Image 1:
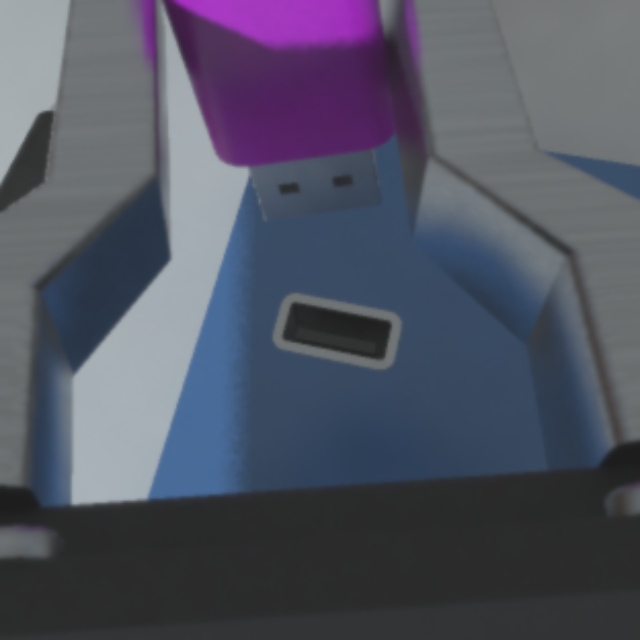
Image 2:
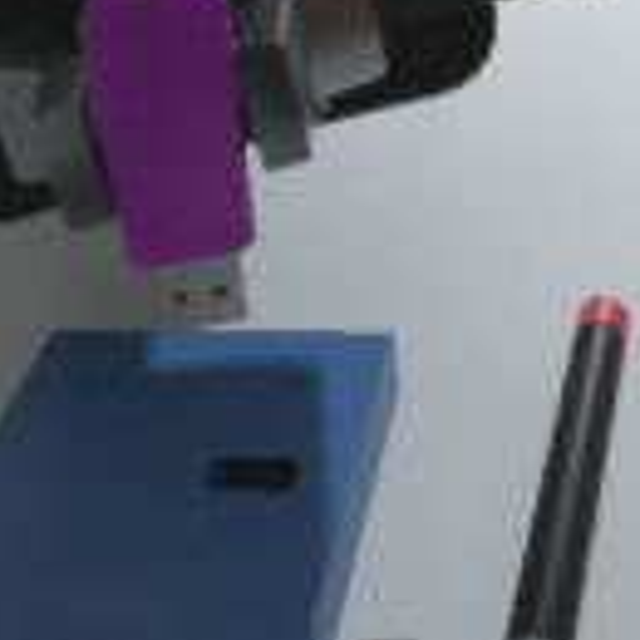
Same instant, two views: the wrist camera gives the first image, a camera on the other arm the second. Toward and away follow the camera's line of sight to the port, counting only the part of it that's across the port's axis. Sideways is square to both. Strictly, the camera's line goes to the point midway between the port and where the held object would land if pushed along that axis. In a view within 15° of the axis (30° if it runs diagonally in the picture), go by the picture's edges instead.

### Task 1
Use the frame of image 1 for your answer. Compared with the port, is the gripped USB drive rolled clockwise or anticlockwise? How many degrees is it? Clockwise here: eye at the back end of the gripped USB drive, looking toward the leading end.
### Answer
anticlockwise, 19°

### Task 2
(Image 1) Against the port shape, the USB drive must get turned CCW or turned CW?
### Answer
CW
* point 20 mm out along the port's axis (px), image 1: x=320, y=250

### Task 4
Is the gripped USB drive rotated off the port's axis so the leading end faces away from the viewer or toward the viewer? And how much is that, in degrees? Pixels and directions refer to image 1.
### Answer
toward, 1°
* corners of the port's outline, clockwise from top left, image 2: x=219, y=461, x=294, y=464, x=286, y=487, x=211, y=483
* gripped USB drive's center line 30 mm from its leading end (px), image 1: x=275, y=11

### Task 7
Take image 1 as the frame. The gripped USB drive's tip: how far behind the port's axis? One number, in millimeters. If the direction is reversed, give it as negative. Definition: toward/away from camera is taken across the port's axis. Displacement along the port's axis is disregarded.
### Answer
+0.1
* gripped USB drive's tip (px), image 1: x=321, y=195
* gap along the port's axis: 31.0 mm

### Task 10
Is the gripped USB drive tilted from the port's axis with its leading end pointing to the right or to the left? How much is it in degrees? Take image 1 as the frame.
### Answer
right, 2°

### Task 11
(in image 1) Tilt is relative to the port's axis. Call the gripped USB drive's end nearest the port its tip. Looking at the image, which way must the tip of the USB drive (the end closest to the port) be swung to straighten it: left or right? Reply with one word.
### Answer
left
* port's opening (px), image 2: x=252, y=474
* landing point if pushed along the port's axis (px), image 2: x=245, y=476
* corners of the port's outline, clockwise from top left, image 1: x=291, y=301, x=392, y=321, x=384, y=361, x=281, y=340
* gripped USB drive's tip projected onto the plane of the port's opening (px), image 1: x=346, y=327
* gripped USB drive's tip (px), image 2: x=206, y=319
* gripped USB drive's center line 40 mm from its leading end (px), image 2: x=159, y=56
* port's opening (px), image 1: x=336, y=330
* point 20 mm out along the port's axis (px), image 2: x=228, y=376

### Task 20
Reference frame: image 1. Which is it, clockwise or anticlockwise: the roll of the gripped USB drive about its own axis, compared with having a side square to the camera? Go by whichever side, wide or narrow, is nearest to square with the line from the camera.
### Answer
clockwise
